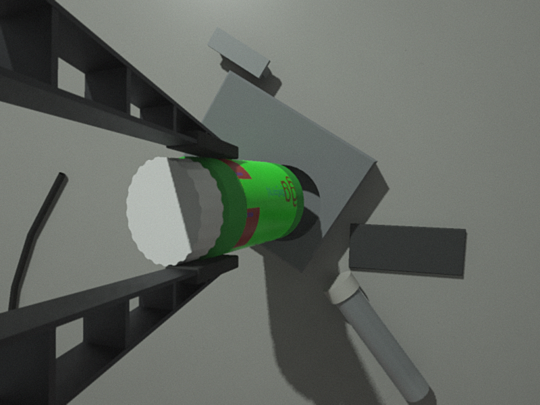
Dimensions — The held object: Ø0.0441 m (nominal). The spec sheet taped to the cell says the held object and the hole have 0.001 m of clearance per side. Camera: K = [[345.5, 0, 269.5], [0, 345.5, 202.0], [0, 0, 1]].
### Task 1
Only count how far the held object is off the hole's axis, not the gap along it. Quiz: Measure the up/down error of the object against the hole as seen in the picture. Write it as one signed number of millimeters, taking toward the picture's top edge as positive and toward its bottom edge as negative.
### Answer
+2.0 mm
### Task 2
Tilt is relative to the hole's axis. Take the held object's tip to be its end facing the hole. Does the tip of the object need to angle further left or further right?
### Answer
Further left
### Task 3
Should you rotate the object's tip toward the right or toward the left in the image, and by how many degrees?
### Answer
Toward the left, 20°
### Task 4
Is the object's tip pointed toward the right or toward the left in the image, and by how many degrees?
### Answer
Toward the right, 20°
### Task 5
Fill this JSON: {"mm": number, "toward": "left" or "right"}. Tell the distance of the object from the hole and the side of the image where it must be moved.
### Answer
{"mm": 5.0, "toward": "right"}
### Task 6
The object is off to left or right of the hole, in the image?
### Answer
Left
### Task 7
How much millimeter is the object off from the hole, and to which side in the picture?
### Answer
5.0 mm to the left
